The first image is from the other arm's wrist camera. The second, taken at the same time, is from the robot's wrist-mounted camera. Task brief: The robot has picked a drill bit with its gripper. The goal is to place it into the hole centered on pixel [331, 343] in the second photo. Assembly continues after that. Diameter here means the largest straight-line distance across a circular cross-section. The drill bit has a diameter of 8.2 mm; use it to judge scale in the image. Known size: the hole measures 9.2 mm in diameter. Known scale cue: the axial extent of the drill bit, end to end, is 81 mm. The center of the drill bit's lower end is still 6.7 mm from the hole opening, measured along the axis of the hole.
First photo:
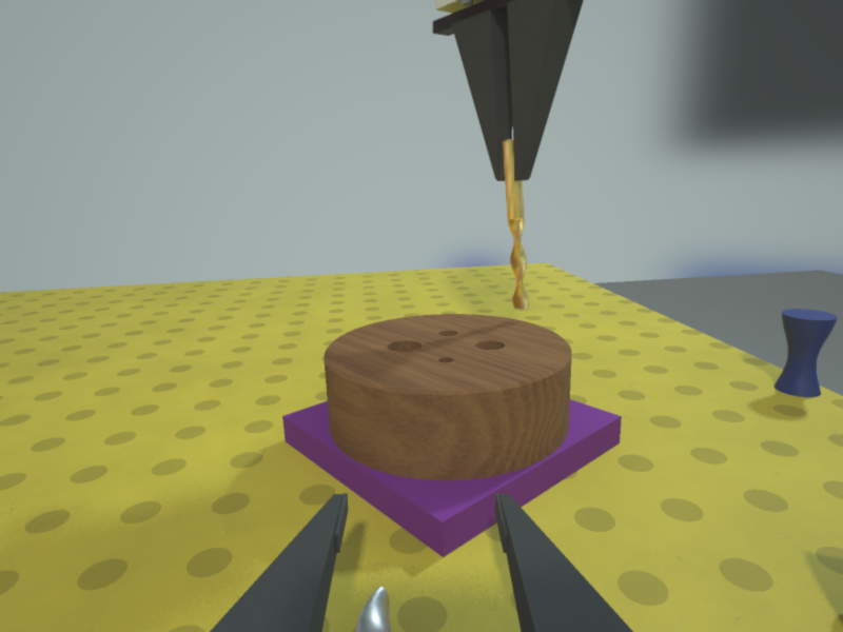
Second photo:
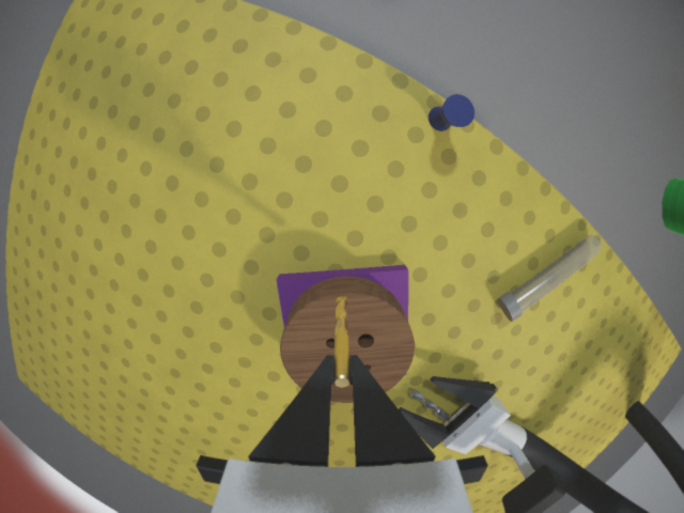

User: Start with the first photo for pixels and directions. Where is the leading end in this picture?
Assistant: (521, 307)
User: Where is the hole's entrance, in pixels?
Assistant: (448, 333)
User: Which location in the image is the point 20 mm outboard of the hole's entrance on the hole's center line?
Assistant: (447, 292)
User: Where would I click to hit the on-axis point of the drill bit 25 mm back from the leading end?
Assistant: (518, 259)
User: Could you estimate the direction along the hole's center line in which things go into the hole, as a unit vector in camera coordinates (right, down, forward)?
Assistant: [0.03, 0.97, 0.26]
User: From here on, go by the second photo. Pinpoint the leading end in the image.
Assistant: (341, 298)
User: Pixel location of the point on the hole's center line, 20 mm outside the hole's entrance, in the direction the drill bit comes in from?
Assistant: (331, 358)
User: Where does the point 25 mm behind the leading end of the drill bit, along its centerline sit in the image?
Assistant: (341, 318)
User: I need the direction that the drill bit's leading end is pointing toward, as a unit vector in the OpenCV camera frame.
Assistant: [0.00, -0.38, 0.93]
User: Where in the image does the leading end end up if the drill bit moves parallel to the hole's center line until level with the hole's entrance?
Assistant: (341, 294)
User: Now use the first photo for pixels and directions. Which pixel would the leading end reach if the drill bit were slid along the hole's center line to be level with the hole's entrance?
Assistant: (520, 320)
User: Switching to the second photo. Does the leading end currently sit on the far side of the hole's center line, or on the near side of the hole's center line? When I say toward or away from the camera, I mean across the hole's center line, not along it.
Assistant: Near side
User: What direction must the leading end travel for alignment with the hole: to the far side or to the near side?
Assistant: Far side
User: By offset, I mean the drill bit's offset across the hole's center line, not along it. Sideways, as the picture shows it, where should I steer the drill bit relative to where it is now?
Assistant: Further left
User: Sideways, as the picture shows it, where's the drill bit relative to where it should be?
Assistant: Too far right
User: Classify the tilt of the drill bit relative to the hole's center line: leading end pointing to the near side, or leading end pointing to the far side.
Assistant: Near side
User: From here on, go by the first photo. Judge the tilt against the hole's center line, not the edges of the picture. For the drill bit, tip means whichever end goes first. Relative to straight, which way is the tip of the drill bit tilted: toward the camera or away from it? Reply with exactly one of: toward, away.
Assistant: away
